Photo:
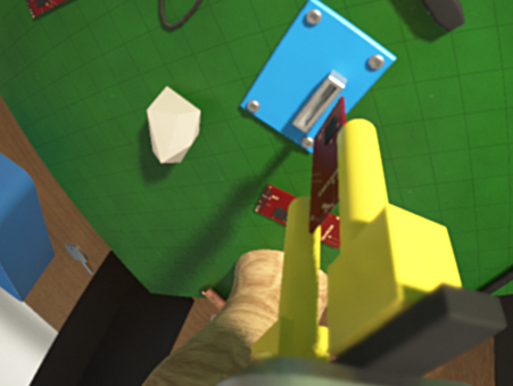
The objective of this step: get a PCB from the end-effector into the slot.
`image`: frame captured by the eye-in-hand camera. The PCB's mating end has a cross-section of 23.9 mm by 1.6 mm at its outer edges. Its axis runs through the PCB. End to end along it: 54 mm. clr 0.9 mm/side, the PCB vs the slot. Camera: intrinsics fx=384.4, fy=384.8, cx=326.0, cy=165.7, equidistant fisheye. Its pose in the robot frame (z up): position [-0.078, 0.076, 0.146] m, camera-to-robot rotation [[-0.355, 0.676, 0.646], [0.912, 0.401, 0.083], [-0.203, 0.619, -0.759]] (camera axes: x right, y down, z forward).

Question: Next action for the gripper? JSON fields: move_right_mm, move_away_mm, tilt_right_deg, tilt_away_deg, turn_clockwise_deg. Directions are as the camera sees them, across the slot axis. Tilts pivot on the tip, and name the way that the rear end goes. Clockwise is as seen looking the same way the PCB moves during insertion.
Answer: {"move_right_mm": -6.3, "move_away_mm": -2.2, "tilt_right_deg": -11, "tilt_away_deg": 4, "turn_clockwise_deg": 5}

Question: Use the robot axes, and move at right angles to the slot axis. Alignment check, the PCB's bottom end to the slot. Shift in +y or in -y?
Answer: -y

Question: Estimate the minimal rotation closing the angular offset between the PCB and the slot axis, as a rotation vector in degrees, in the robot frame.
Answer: [11, 5, 0]

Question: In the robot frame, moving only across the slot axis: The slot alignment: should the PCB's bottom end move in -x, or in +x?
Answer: -x

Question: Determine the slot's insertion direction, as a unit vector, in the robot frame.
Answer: [0.00, 0.00, -1.00]
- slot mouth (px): (316,106)
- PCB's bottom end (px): (328,118)
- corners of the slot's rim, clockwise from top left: (330,82), (337,87), (304,128), (298,123)
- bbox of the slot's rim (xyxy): [298, 82, 337, 128]
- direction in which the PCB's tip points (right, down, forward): [0.00, -0.63, 0.78]
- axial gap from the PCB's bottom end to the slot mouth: 1.4 mm
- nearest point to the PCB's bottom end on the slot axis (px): (316,108)
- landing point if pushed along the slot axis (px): (329,116)
